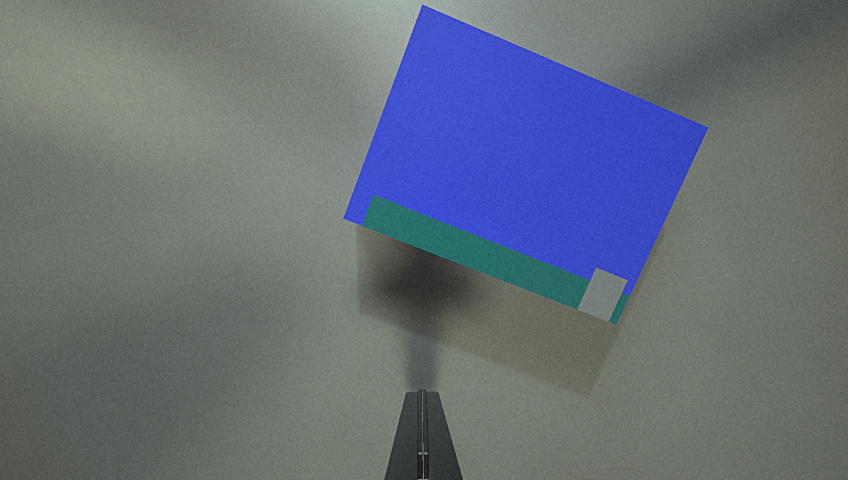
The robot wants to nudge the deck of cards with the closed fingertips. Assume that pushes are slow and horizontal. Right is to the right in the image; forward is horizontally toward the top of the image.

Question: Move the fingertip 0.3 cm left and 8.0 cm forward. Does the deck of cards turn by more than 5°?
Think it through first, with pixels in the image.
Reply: The push goes from [422, 399] to [412, 143].
In the image, it goes mostly up.
The center of mass is at [515, 176].
The push's line passes left of the center of mass.
Pushing up, left of the center of mass, turns it clockwise.
Answer: Yes.
